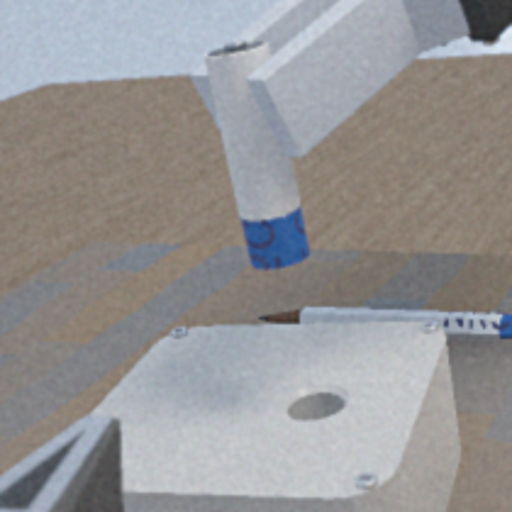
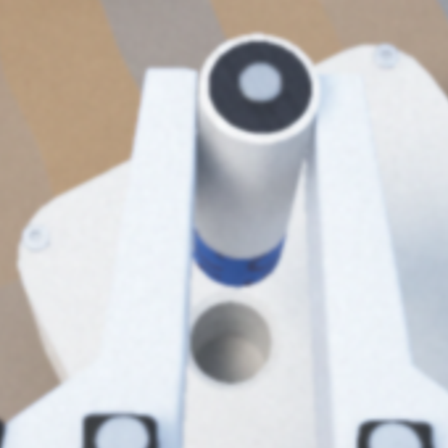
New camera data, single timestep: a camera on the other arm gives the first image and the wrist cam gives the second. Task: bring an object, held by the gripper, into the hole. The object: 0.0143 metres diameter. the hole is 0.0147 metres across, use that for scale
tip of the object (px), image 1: (280, 259)
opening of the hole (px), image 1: (315, 402)
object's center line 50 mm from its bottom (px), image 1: (235, 48)
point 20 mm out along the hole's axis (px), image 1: (301, 330)
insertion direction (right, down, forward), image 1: [0.16, 0.92, 0.35]
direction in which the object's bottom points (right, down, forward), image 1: [0.18, 0.93, 0.32]
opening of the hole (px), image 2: (231, 339)
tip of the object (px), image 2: (236, 242)
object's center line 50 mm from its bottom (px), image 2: (260, 85)
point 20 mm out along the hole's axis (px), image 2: (233, 300)
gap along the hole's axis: 39.7 mm
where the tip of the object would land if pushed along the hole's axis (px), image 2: (231, 327)
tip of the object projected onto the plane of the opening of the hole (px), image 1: (309, 405)
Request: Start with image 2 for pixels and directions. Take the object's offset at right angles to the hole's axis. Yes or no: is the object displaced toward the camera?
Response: No
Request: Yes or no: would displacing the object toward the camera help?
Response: Yes
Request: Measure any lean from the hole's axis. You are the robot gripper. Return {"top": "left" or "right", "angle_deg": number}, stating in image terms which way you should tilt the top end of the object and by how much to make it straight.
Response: {"top": "left", "angle_deg": 2}
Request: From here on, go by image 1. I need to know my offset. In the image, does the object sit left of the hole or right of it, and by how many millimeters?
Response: Left of it, 1.7 mm
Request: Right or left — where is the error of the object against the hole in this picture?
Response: Left
